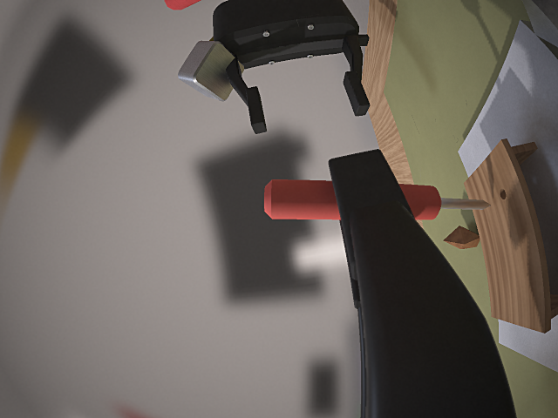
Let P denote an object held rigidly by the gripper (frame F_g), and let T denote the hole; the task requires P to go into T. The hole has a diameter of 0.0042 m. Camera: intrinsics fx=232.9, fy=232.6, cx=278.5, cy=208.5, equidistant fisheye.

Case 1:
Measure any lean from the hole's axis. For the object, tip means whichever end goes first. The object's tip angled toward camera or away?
away

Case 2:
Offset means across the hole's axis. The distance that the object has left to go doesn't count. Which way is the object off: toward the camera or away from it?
Away from the camera, 8.3 mm.

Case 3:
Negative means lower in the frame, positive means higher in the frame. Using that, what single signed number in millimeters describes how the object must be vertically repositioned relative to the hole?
+2.6 mm

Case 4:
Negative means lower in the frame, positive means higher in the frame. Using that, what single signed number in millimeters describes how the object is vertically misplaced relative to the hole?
-2.6 mm

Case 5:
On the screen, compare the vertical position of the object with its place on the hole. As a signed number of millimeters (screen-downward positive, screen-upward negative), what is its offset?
+2.6 mm

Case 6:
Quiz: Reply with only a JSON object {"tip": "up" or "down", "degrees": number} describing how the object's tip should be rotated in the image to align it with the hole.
{"tip": "up", "degrees": 11}
